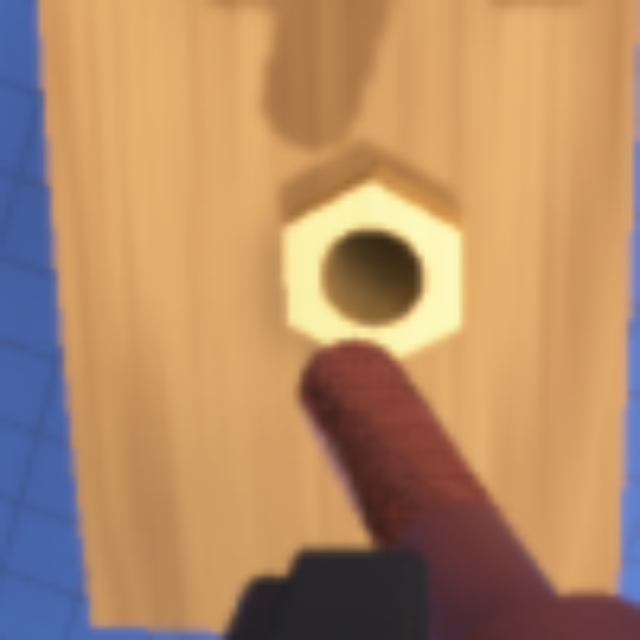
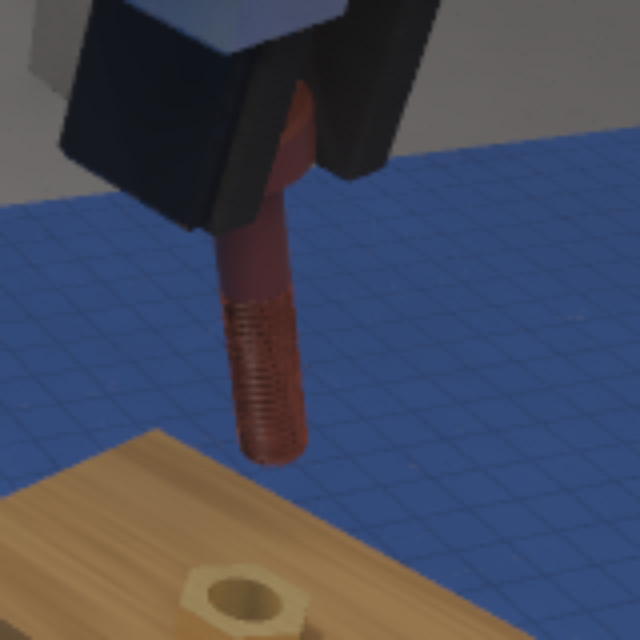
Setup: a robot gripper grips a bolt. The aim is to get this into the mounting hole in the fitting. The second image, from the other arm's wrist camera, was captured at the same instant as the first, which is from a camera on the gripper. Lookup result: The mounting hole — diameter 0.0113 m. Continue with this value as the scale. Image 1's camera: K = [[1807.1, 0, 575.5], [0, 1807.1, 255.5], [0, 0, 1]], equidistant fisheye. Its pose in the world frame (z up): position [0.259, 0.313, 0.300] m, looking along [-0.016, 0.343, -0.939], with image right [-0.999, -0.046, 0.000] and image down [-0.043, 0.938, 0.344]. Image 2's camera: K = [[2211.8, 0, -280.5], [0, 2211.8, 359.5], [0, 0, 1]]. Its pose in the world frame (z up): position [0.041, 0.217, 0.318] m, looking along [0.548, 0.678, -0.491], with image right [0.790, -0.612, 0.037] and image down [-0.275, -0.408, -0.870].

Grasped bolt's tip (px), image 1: (349, 386)
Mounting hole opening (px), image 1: (372, 278)
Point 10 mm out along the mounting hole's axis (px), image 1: (361, 314)
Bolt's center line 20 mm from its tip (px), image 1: (409, 485)
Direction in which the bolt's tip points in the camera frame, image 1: [-0.35, -0.33, 0.87]
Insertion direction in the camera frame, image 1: [0.00, -0.34, 0.94]
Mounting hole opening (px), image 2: (245, 599)
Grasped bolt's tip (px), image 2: (273, 443)
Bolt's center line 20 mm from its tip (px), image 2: (262, 343)
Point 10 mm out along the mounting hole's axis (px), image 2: (255, 544)
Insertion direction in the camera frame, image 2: [-0.04, 0.87, 0.49]
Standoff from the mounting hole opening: 28.2 mm
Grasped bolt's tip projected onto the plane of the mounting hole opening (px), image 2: (243, 603)
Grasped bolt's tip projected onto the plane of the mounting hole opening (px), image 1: (380, 274)
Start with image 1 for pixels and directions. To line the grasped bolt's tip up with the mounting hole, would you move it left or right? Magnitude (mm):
0.7 mm left
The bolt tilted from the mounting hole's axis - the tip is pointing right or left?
Left
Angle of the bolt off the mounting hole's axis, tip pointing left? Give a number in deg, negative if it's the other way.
+20
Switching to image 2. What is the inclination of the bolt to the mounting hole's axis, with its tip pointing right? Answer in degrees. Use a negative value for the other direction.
+11
